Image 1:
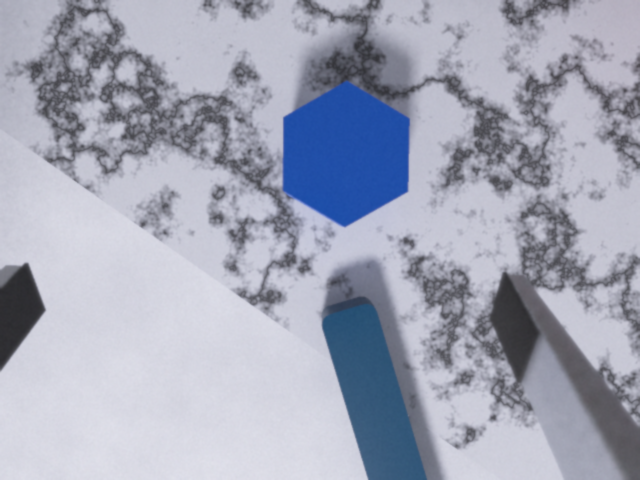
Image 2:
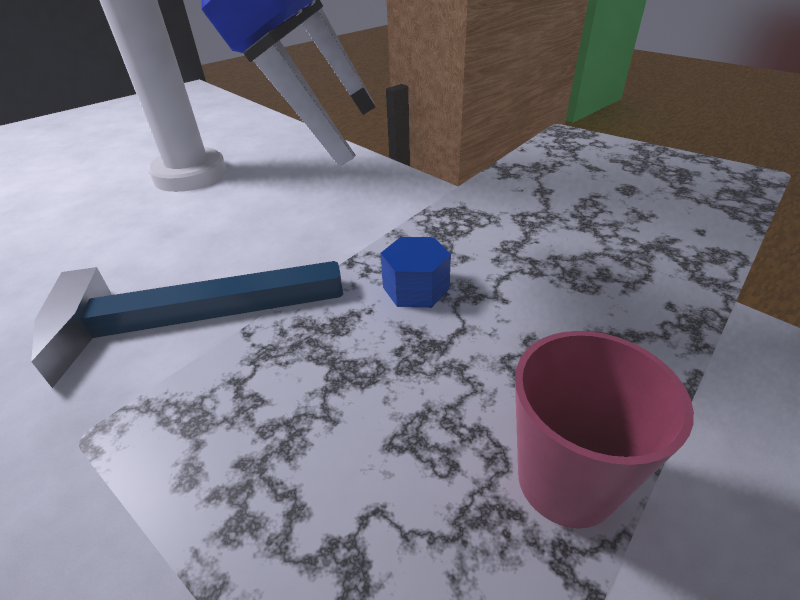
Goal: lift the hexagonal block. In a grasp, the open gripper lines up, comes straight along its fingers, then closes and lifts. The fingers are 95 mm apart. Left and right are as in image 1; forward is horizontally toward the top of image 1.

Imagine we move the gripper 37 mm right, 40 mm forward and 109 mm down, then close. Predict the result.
It's held firmly, and lifts cleanly.

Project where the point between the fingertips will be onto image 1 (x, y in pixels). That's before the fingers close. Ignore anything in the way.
(379, 160)

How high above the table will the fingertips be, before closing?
19 mm

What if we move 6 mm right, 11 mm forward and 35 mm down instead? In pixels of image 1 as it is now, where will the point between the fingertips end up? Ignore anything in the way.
(300, 233)

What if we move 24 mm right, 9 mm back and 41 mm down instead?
(364, 300)

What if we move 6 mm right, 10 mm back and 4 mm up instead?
(294, 346)

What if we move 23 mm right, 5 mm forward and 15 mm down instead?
(369, 260)

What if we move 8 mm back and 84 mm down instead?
(290, 280)

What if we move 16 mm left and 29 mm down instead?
(218, 275)

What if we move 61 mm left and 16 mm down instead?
(20, 281)

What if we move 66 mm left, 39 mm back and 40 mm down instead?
(57, 402)
